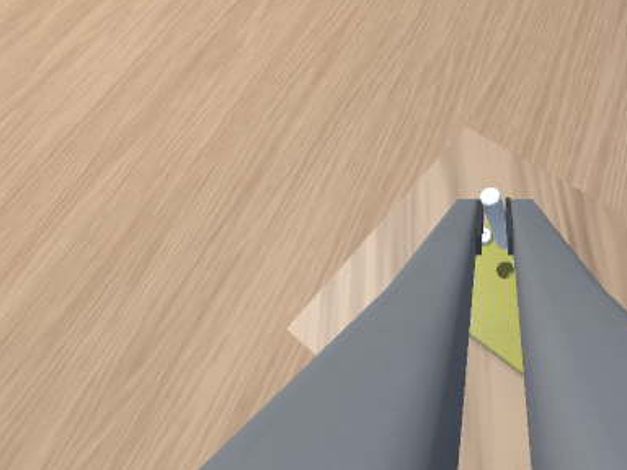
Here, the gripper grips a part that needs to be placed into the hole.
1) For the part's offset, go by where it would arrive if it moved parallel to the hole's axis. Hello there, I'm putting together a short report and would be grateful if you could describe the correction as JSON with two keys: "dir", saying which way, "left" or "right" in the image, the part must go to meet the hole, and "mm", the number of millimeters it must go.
{"dir": "left", "mm": 1.1}
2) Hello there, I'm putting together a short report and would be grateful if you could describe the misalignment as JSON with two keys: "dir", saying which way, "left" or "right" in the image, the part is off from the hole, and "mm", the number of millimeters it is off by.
{"dir": "right", "mm": 1.1}
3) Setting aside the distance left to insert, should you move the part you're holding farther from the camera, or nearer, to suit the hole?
Farther
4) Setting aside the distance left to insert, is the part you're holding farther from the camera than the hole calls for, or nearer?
Nearer
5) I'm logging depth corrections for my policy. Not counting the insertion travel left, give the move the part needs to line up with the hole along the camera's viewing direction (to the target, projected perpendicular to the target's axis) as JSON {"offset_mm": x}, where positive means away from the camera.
{"offset_mm": 2.7}
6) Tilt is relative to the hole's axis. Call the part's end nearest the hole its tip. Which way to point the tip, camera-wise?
Away from the camera.
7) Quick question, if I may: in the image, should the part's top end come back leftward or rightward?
It should come back 4.0° rightward.
